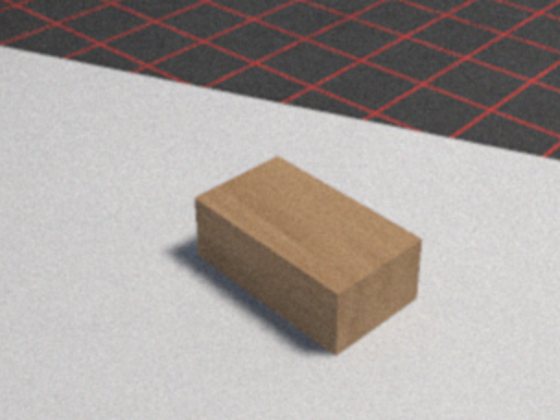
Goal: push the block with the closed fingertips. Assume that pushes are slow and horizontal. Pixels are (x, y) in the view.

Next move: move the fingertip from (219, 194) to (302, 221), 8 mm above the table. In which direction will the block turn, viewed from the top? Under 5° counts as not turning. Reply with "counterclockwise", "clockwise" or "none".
clockwise

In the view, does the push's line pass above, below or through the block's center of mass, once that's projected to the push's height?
Above it

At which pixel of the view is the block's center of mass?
(304, 247)

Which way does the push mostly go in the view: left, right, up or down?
right
